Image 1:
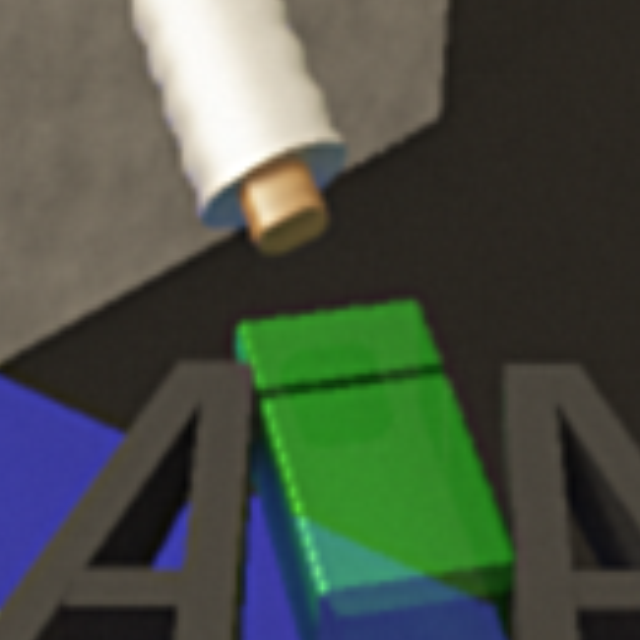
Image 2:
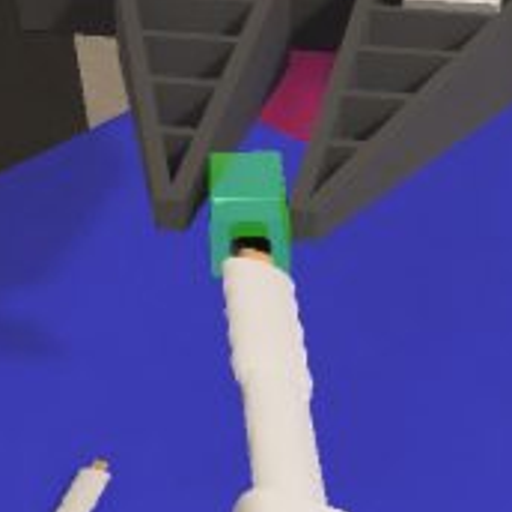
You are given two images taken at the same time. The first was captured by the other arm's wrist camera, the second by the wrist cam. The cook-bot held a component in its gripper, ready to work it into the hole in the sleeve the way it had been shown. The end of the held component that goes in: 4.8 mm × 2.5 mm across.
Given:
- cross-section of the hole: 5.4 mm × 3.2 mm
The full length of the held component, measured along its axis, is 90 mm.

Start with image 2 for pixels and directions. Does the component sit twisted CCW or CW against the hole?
It sits twisted 24° CW.
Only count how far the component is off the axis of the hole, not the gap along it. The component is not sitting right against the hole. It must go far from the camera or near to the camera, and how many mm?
Far from the camera, by 3 mm.
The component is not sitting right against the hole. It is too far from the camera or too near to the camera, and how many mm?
Too near to the camera, by 3 mm.
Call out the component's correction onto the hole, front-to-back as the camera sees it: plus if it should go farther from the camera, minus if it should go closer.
+3 mm
